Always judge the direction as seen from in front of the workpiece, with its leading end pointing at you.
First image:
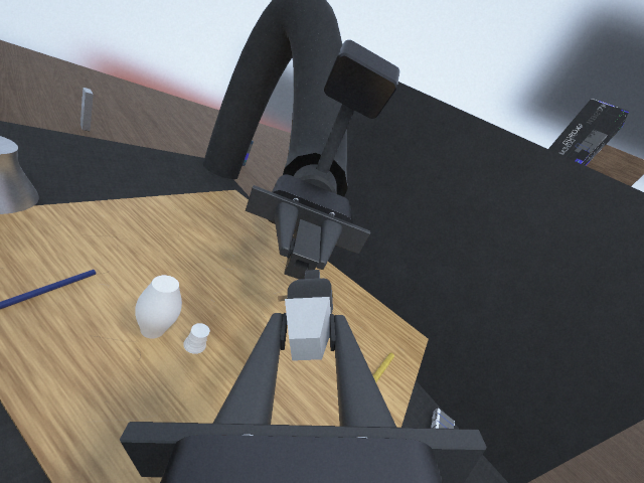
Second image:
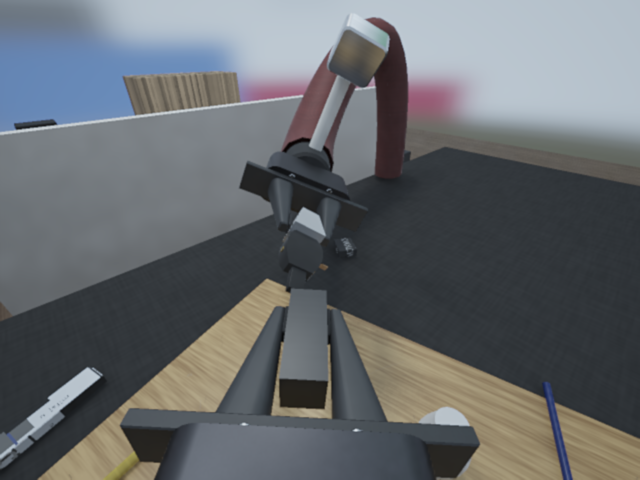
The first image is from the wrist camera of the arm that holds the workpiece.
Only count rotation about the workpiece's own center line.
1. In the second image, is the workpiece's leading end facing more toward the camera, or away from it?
toward
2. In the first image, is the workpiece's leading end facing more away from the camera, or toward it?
away
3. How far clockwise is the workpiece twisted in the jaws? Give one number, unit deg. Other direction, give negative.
6.7
